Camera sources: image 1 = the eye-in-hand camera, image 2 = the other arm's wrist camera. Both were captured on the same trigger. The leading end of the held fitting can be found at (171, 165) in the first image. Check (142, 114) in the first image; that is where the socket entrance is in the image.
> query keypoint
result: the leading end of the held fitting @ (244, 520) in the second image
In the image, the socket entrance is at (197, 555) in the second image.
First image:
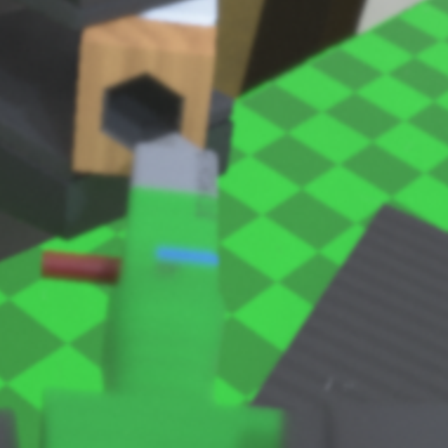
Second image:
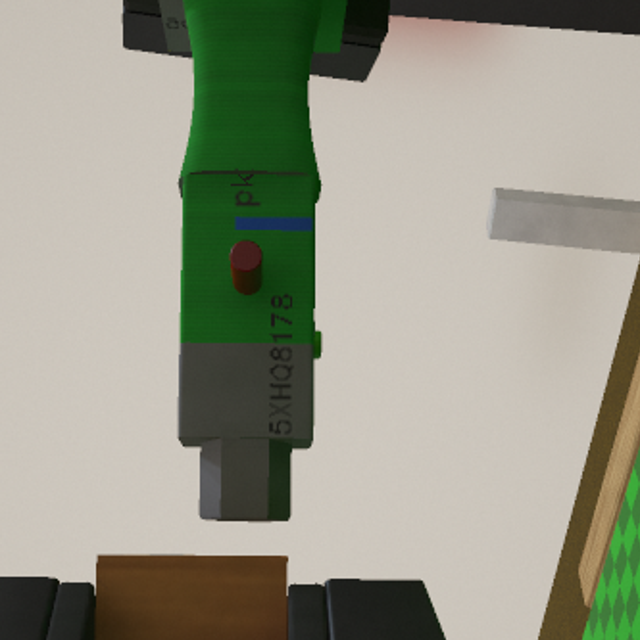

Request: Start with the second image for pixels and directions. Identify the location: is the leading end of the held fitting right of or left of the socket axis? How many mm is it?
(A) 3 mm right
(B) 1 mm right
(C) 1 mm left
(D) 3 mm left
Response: A
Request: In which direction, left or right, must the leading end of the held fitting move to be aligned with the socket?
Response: Left
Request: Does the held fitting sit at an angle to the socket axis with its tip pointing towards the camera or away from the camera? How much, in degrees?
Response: 1 degree towards
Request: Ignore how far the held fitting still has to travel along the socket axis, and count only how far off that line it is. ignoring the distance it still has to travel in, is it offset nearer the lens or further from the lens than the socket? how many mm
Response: further from the lens, 3 mm
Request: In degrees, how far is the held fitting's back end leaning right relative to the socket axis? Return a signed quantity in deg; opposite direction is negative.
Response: 1
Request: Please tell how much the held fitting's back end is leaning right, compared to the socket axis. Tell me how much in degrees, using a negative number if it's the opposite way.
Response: 1
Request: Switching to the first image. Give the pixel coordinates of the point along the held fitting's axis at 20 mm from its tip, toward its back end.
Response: (163, 311)
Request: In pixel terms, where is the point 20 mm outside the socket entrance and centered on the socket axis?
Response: (125, 246)
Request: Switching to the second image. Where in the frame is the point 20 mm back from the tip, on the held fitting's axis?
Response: (249, 235)
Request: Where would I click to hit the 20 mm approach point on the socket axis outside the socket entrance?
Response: (200, 256)
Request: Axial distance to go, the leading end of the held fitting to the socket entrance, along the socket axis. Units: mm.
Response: 2 mm
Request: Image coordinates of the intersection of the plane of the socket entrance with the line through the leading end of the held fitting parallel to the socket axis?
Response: (244, 555)
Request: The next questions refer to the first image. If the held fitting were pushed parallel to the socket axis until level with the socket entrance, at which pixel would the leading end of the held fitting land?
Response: (172, 151)
